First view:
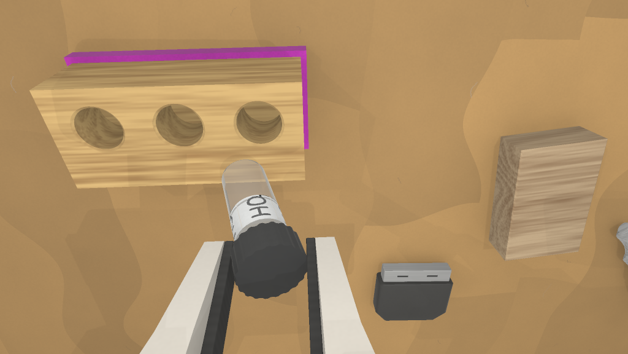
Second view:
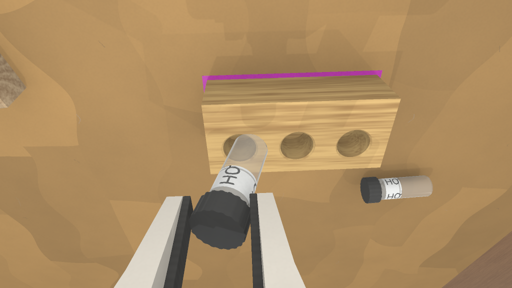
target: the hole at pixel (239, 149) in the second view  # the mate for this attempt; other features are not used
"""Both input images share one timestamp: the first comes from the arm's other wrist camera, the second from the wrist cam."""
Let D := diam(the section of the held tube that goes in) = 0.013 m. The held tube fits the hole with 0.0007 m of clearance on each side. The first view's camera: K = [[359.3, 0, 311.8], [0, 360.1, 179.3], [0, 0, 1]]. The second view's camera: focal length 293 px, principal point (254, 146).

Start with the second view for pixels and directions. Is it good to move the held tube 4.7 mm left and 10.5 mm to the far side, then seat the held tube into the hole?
Not yet. Swing the held tube's rear end 16° right, pivoting on its tip. Then make that move, and push it straight in.
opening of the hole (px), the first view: (259, 124)
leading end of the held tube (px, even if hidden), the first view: (243, 176)
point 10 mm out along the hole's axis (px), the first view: (256, 140)
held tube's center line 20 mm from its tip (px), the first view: (255, 217)
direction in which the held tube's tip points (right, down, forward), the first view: [-0.31, -0.53, 0.78]
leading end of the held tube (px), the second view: (251, 146)
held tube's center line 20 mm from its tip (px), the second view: (236, 182)
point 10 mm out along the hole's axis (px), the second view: (239, 163)
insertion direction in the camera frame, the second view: [-0.04, -0.58, 0.81]
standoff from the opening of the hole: 13.1 mm
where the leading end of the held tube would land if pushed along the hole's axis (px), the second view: (250, 128)
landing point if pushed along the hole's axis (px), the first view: (247, 153)
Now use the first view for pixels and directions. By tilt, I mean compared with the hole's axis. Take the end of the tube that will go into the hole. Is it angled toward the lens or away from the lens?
Away from the lens
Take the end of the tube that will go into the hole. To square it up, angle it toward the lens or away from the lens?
Toward the lens
